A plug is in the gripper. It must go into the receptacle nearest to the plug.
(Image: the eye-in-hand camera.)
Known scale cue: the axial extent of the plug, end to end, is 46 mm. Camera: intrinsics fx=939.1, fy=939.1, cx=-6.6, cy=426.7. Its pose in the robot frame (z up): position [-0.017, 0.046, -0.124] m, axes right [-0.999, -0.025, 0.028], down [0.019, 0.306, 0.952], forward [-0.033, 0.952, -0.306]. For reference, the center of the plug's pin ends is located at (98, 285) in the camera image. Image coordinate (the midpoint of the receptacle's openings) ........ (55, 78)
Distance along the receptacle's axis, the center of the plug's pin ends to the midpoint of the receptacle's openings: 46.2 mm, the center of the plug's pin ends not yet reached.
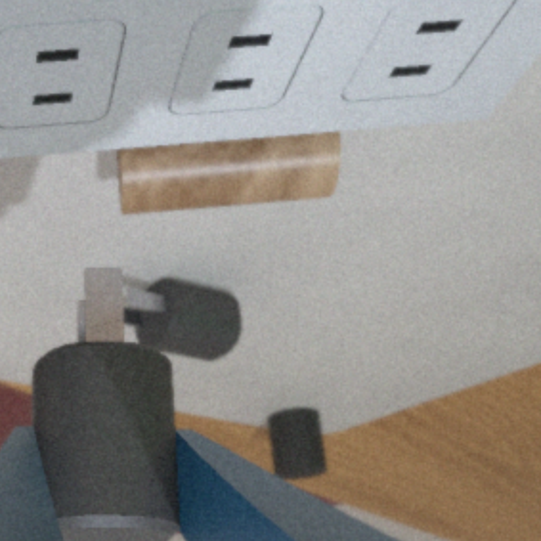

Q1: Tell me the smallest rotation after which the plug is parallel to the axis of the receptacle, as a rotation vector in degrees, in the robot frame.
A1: [0, -7, 0]
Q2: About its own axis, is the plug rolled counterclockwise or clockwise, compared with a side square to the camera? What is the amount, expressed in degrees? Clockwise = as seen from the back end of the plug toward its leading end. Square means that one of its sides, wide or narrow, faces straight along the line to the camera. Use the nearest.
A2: 7 degrees clockwise
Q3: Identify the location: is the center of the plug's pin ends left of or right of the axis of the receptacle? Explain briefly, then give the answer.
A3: Leading end at (98, 285), receptacle at (55, 78)
Gap along the axis ≈ 46.2 mm
Pushed straight in, it lands at (66, 69)
Its miss has a component of 12.1 px right
Scale that way ≈ 5.21 px/mm
Offset = 12.1 / 5.21 = 2.3 mm
=> right
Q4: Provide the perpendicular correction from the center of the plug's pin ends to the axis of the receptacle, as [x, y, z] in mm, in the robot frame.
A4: [1.9, 2.4, 0.1]
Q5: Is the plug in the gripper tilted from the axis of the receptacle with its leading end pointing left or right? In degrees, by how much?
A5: 6 degrees right
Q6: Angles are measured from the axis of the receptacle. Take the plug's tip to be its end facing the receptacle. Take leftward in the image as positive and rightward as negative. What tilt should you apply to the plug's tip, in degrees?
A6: 6°
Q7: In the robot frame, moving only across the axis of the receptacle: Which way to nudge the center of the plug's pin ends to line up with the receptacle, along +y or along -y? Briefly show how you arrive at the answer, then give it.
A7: Move right ≈ -2.3 mm, along [-0.98, -0.19, -0.07]
Move farther from the camera ≈ 2.0 mm, along [-0.19, 0.98, -0.01]
y: -2.3 × -0.19 + 2.0 × 0.98 = 2.4 mm
=> +y
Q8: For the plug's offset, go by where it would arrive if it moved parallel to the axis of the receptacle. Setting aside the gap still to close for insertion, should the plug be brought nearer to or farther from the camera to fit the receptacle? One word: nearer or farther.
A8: farther
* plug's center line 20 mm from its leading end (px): (101, 391)
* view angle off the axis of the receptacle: 53 degrees
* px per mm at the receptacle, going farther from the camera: 3.3
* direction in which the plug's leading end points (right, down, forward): [0.01, -0.95, 0.31]
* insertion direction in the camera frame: [-0.10, -0.95, 0.30]
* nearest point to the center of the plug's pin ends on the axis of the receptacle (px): (86, 292)
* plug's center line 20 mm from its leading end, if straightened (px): (114, 390)
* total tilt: 7 degrees
